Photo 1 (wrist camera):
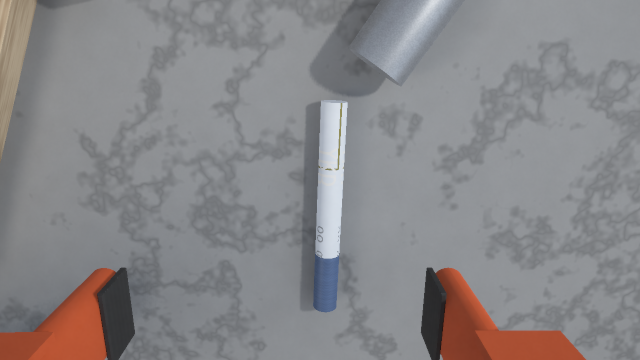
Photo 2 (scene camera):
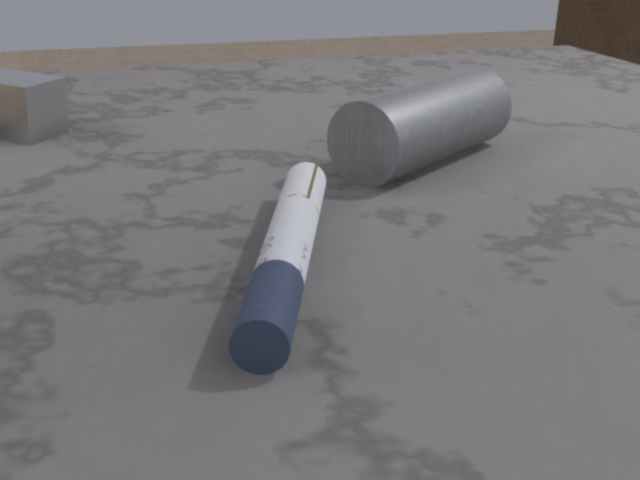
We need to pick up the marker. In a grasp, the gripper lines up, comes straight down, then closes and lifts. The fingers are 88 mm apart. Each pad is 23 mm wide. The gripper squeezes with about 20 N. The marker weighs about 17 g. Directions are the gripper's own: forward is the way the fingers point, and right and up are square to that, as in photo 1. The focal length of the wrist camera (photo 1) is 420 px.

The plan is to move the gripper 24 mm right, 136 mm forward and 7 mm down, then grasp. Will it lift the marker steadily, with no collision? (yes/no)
no

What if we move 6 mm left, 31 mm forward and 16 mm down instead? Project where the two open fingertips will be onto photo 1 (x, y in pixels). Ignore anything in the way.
[154, 293] and [384, 292]

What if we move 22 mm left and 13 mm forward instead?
[80, 278] and [347, 278]

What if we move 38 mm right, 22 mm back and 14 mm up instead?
[244, 302] and [603, 302]
